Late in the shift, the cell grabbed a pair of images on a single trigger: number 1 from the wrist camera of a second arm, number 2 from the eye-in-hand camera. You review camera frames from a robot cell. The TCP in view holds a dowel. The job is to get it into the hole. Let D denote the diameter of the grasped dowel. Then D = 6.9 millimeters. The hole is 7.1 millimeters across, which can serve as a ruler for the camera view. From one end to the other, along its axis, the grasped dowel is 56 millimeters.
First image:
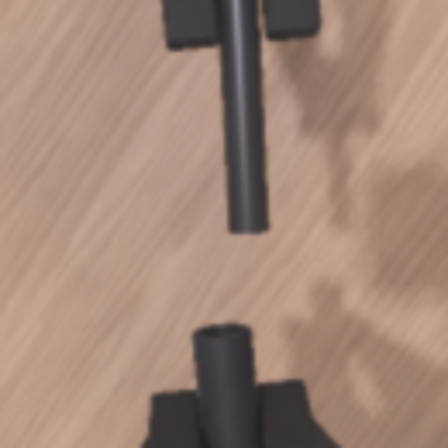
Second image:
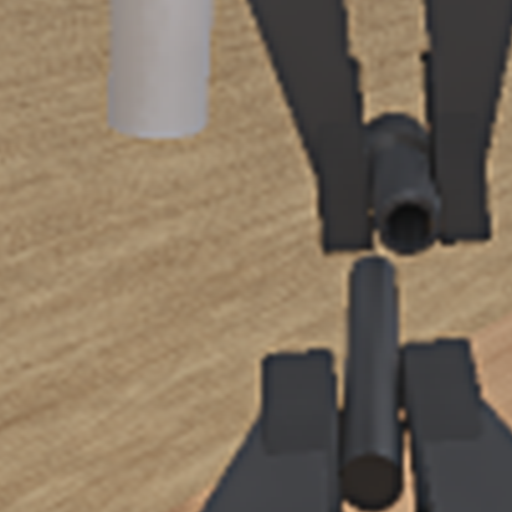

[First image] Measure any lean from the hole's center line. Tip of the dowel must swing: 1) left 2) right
2
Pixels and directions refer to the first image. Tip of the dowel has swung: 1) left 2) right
1
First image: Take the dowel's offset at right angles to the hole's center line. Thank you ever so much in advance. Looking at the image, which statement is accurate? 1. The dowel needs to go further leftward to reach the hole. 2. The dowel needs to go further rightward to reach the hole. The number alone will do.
1
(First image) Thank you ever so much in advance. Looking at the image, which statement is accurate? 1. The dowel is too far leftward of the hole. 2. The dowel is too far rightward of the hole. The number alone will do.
2
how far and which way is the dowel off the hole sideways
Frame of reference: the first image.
6.0 mm right
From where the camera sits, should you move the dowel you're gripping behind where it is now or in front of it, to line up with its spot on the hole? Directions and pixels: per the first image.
In front
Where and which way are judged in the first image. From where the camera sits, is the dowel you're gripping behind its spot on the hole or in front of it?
Behind
